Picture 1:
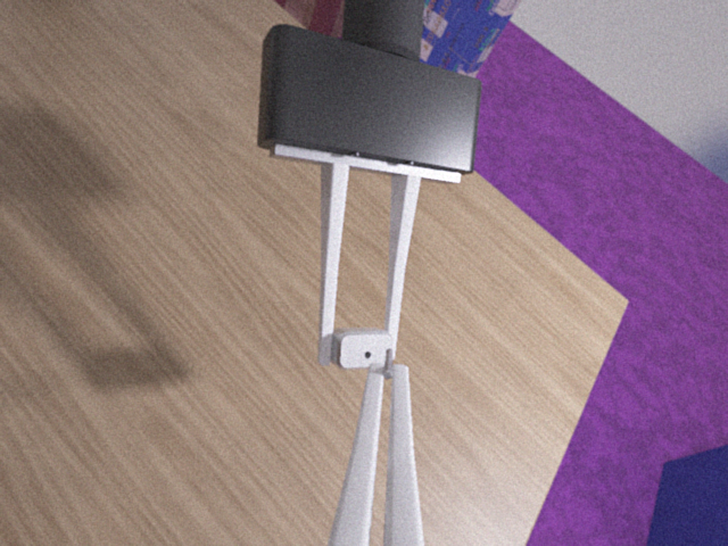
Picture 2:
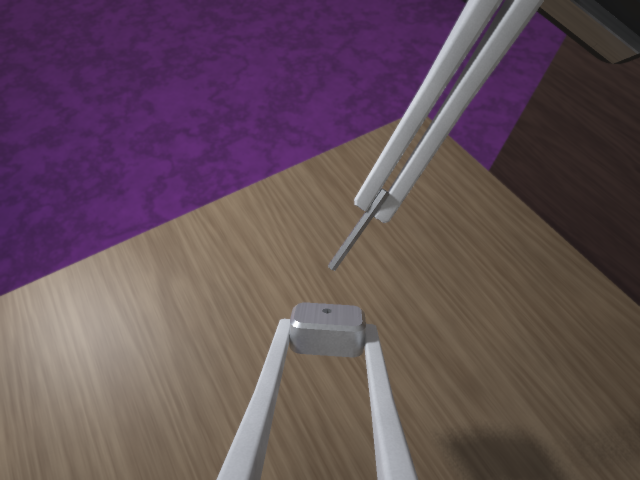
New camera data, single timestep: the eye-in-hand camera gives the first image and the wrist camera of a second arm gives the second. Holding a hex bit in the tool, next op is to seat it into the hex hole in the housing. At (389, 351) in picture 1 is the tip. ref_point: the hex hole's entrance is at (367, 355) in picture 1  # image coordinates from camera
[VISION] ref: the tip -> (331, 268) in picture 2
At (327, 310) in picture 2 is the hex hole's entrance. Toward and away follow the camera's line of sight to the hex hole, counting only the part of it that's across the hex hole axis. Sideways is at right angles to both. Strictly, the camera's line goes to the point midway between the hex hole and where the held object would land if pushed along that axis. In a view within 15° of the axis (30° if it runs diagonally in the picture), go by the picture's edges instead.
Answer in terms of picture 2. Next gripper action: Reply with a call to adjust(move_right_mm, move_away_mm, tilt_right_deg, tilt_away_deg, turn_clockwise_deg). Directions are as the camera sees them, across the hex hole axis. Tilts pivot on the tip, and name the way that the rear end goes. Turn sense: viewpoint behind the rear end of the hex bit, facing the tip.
adjust(-0.9, 7.4, -30, -3, 0)

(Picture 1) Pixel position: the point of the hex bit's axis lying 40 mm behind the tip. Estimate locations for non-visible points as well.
(387, 374)

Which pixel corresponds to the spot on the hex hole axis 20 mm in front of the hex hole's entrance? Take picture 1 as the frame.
(384, 362)

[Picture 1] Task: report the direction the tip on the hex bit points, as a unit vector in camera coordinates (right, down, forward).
[0.07, -0.06, 1.00]

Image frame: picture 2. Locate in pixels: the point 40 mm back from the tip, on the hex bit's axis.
(383, 193)

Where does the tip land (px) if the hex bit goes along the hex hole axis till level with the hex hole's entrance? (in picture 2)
(328, 319)

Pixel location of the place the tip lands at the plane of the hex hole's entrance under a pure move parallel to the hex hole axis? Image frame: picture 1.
(366, 342)

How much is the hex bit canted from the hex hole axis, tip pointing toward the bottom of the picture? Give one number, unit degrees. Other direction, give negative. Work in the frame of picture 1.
-14

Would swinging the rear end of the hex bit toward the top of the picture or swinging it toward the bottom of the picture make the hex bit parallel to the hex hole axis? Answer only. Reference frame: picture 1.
Up
